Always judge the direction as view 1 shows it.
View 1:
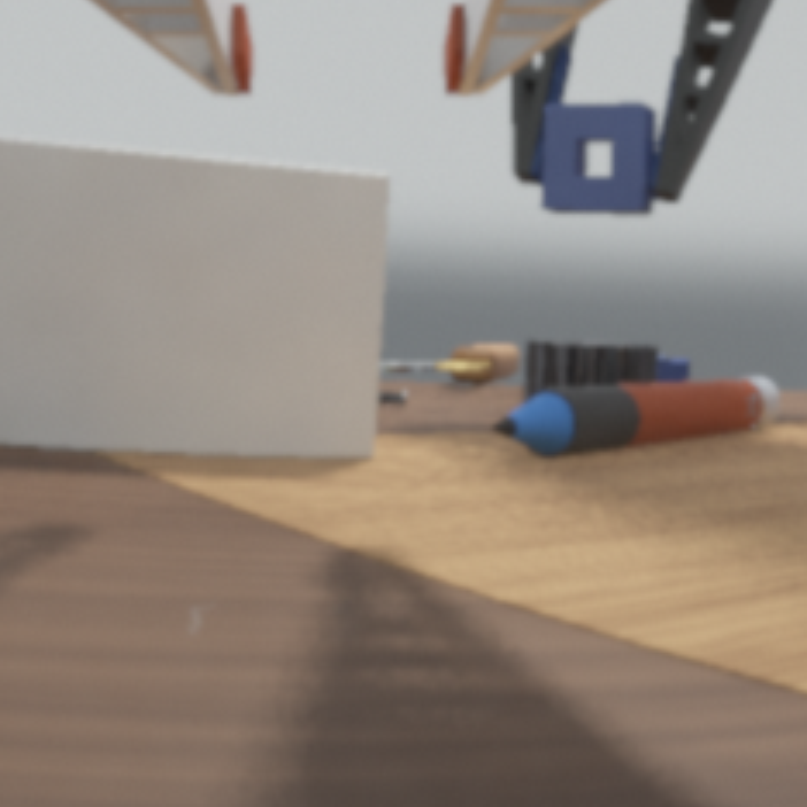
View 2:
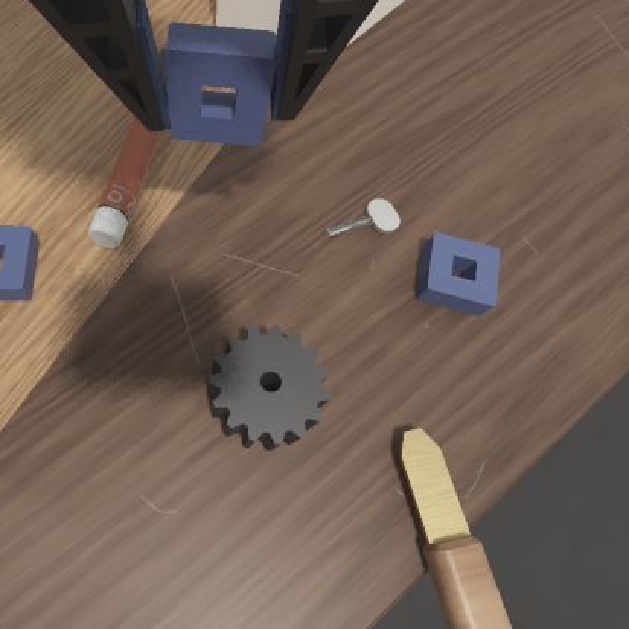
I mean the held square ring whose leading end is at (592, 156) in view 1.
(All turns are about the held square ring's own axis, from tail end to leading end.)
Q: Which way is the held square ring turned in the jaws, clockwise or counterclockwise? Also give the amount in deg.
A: 6° counterclockwise

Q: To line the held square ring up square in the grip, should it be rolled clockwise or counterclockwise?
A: Clockwise
